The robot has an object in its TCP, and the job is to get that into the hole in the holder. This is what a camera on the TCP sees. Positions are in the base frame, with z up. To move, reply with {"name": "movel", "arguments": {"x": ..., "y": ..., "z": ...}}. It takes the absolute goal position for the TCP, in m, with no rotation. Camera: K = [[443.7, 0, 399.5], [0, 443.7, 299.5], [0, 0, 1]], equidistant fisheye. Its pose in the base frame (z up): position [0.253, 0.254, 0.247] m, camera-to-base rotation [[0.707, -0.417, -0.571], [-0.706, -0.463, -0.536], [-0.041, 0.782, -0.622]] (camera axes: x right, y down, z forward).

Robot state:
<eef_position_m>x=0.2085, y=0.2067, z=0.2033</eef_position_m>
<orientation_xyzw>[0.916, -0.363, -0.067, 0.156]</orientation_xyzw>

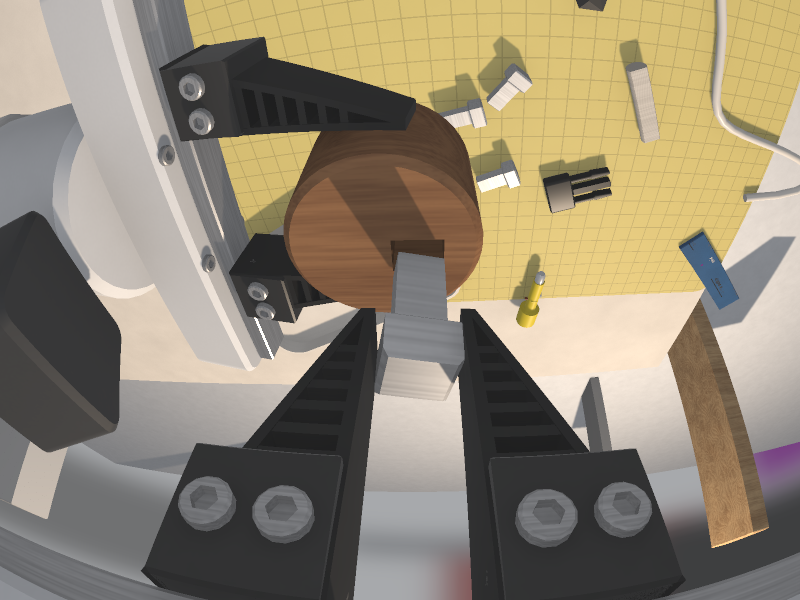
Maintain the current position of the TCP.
{"name": "movel", "arguments": {"x": 0.2085, "y": 0.2067, "z": 0.2033}}
